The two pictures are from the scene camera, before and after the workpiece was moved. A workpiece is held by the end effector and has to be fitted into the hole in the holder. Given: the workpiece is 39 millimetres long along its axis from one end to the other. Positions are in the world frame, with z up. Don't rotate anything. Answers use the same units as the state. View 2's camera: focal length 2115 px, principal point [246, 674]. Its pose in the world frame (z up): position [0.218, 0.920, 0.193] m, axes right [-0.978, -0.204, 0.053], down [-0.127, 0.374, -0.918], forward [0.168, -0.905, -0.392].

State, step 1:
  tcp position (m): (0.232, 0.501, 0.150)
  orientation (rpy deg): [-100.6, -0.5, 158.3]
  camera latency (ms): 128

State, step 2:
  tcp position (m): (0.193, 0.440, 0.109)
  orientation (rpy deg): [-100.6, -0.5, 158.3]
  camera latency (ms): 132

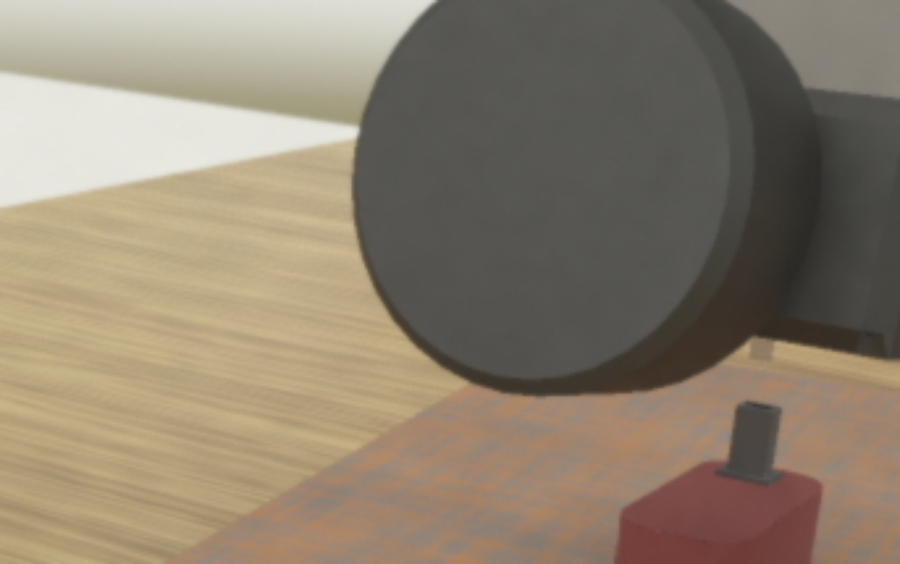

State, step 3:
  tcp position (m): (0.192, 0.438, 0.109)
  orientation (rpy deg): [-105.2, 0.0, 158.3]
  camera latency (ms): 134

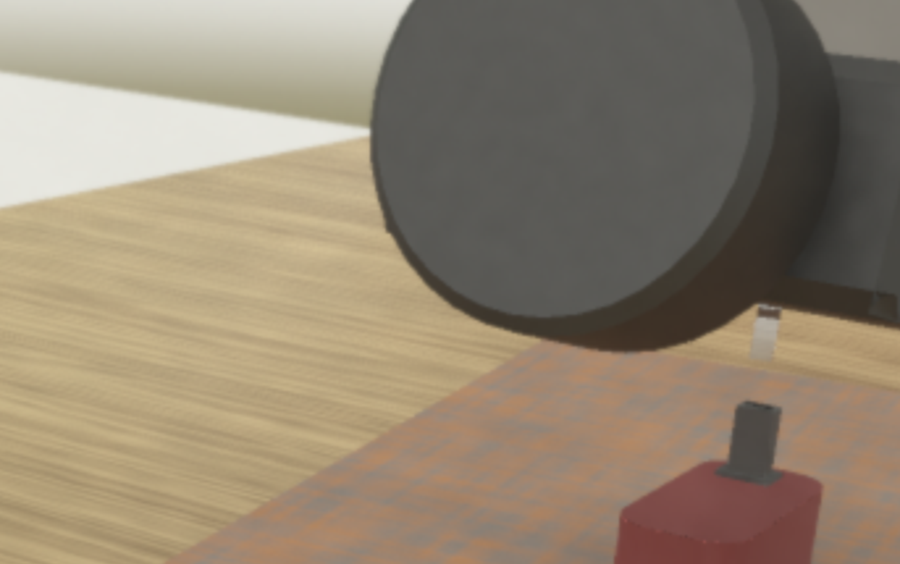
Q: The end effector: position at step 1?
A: (0.232, 0.501, 0.150)
